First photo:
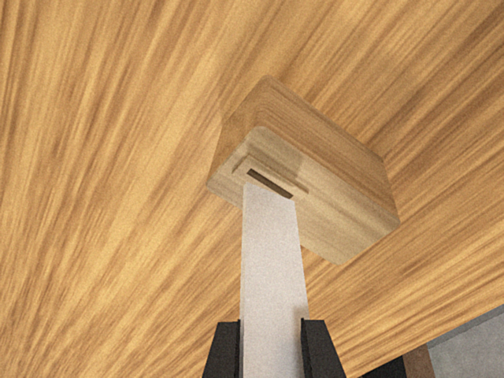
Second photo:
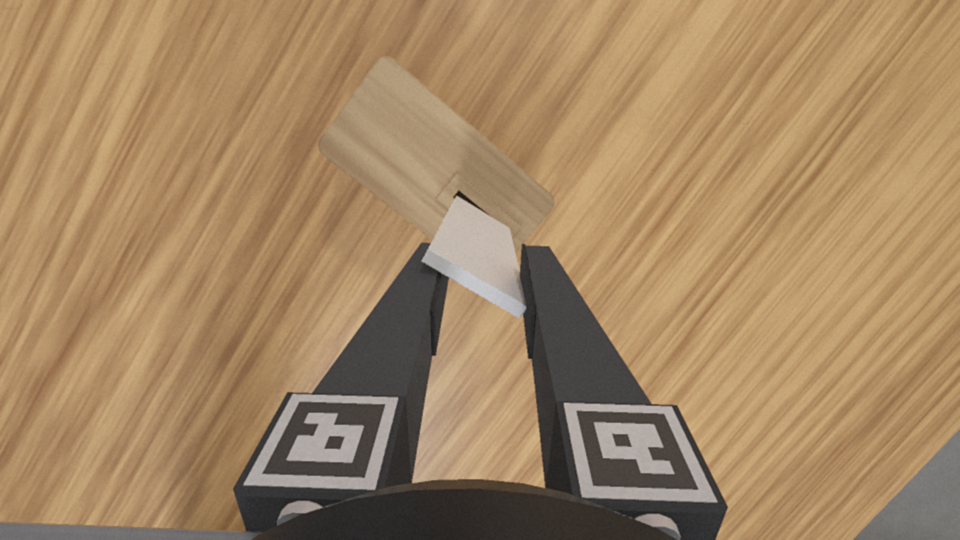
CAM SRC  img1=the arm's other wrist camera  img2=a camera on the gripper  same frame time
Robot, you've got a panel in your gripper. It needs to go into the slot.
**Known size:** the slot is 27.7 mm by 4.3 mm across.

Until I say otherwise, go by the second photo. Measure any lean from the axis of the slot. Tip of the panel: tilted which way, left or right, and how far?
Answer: 5° to the right
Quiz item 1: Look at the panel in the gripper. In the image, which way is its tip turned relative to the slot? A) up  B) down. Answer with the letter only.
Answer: A
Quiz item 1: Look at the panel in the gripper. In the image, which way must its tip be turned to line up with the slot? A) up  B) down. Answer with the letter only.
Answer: B
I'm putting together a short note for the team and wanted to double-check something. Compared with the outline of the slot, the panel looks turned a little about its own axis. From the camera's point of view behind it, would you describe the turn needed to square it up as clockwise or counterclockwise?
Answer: Clockwise
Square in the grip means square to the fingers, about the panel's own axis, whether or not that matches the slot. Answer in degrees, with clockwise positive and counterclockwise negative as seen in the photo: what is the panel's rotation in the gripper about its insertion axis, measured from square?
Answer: +30°
